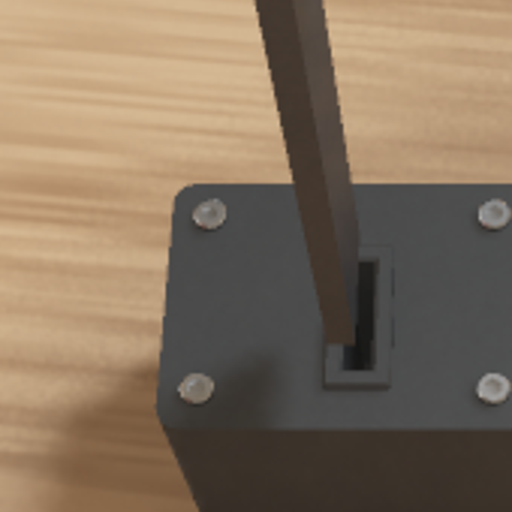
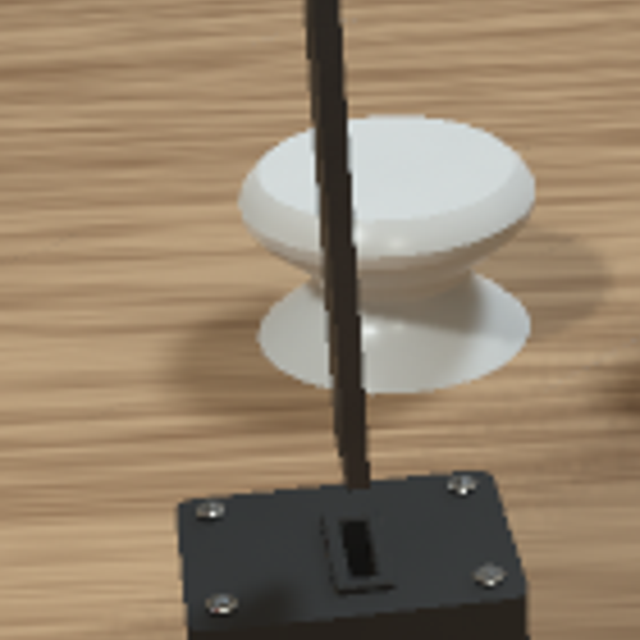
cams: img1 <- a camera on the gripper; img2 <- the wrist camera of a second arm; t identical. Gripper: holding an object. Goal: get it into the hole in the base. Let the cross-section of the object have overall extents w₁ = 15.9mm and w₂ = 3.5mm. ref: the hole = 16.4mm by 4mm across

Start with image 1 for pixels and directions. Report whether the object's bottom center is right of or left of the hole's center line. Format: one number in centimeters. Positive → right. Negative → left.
-0.14
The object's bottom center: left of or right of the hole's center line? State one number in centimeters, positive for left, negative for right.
0.14
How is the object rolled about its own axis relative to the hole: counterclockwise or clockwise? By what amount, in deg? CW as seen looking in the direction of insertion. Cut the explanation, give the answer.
0.0°
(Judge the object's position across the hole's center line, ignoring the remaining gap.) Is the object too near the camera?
Yes
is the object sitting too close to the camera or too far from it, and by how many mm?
too close to the camera, 5.2 mm
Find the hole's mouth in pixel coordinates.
(358, 313)
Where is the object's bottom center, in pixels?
(343, 288)
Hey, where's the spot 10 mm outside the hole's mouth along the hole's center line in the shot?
(353, 280)
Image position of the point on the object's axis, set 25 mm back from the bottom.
(325, 189)
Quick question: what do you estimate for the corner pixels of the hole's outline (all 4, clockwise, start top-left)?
(346, 260), (375, 260), (371, 368), (341, 368)
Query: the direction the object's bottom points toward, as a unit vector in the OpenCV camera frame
[0.00, 0.42, 0.91]
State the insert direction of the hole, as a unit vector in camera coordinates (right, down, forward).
[0.00, 0.42, 0.91]
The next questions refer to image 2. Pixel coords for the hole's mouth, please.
(357, 546)
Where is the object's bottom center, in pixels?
(352, 462)
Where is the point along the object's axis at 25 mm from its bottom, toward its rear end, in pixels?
(341, 306)
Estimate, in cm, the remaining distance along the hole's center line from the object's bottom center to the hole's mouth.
1.79 cm
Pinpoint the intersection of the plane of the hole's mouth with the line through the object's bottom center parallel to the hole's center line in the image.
(359, 565)
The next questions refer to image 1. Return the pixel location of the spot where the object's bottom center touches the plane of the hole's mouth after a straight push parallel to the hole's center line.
(354, 349)
